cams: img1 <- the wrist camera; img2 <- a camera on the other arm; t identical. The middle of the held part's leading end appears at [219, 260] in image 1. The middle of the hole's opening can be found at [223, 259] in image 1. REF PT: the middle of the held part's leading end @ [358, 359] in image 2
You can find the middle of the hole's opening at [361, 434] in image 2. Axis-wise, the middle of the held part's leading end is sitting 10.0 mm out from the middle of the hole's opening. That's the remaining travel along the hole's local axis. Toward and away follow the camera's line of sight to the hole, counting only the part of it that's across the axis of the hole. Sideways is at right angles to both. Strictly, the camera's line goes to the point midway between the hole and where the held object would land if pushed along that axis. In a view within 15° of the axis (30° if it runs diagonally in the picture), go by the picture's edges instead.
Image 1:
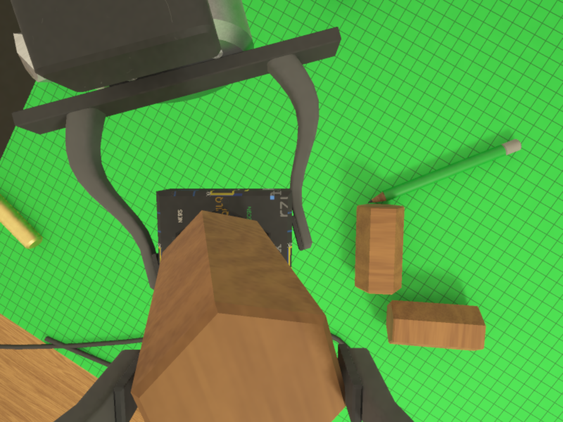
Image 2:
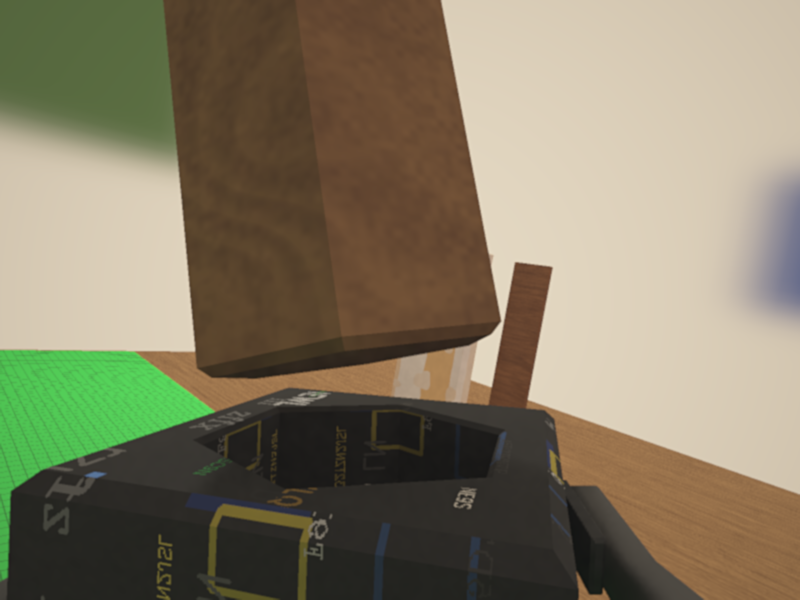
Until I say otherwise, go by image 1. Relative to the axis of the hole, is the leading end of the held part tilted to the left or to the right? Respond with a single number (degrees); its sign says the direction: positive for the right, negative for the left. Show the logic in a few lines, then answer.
Leading end at [219, 260]
50 mm back along its center line: [236, 338]
If it were straight, that would be at [182, 319]
The difference has a component of 56.5 px to the right
At about 4.63 px/mm, that's 56.5 / 4.63 = 12.2 mm
Its rear end leans asin(12.2 / 50) = 14° that way, so its leading end points to the left
Answer: -14
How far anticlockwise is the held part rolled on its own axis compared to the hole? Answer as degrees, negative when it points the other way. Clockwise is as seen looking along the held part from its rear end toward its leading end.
16
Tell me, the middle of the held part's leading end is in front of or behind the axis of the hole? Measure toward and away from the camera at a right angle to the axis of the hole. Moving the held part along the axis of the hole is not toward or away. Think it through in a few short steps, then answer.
Image 1: leading end at [219, 260], hole at [223, 259]
Image 2: leading end at [358, 359], hole at [361, 434]
Let g be the gap along the axis, d the offset away from image 1's camera, and s the offset to the right in image 1
s ≈ -1.3 mm
In image 1 it looks 0.9 mm out along the axis: 0.28 g + 0.96 d + 0.02 s = 0.9
In image 2 it looks 9.1 mm out along the axis: 0.97 g + 0.17 d + 0.2 s = 9.1
Solving: g = 10.0 mm, d = -1.9 mm
Answer: In front
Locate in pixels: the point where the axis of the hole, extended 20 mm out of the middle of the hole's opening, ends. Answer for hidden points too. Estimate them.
[214, 274]
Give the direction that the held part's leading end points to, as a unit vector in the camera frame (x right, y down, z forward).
[-0.24, -0.21, 0.95]
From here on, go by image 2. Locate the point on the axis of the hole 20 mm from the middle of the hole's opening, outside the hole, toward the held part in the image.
[366, 281]
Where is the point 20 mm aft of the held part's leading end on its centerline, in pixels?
[337, 208]
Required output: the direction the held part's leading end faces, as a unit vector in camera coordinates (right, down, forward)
[0.15, 0.98, -0.16]
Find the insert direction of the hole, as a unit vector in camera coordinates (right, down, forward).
[-0.04, 1.00, 0.00]
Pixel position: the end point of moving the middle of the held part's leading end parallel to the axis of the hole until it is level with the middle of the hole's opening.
[355, 439]
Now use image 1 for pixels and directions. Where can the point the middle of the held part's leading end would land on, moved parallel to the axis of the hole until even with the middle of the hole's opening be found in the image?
[223, 253]
